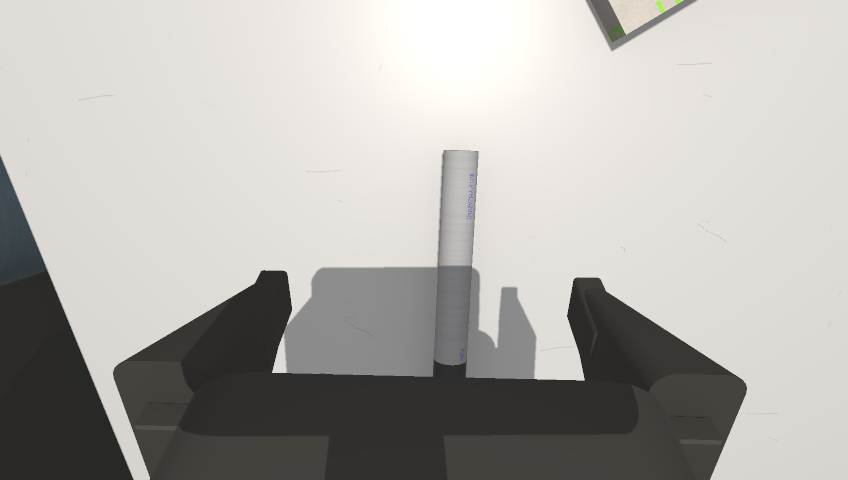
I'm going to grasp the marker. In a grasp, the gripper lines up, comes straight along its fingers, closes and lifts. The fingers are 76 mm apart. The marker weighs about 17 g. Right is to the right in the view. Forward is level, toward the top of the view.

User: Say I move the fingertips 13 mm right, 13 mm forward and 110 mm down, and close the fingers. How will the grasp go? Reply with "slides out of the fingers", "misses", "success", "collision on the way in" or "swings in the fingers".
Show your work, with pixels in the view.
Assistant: Open fingertips: (378, 200) and (541, 203)
Their height above the table: 7 mm
Way in: clear.
The fingers overlap it by 12 mm from their tips.
Width at the pads: 15 mm
Once gripped, the pads press on it head-on.
Weight: about 17 g
Center of mass: (453, 299)
The pads can hold that.
Answer: success
